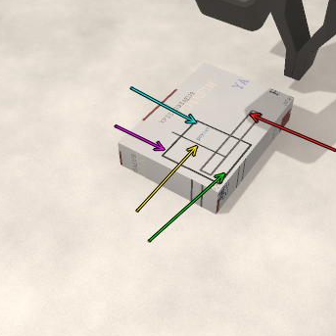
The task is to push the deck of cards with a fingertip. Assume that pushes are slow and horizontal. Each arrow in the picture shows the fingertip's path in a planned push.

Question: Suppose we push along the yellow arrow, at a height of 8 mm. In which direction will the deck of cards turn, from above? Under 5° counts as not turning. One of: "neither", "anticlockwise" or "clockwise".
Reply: neither
